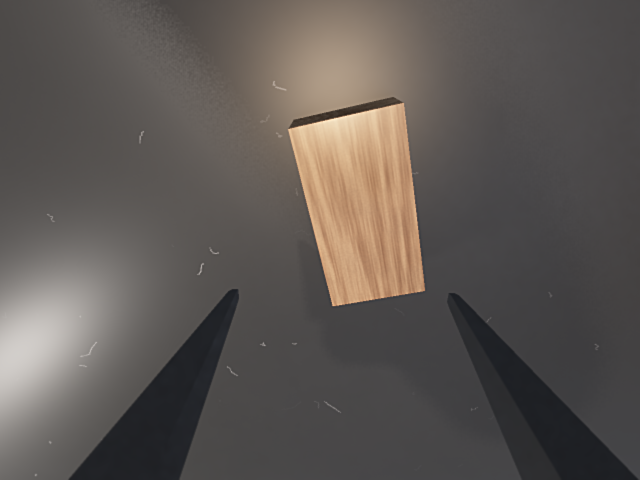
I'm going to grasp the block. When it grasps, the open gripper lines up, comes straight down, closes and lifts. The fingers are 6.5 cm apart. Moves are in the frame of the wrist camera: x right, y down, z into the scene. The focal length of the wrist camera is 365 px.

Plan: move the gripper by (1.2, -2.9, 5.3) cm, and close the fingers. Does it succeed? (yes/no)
yes

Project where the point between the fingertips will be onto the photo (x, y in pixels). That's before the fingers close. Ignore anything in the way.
(362, 213)

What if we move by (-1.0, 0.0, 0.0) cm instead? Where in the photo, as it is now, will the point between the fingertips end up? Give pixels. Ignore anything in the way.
(310, 295)

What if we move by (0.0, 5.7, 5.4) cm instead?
(335, 400)

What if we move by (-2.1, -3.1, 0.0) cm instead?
(273, 194)

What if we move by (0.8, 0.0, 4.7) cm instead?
(354, 279)
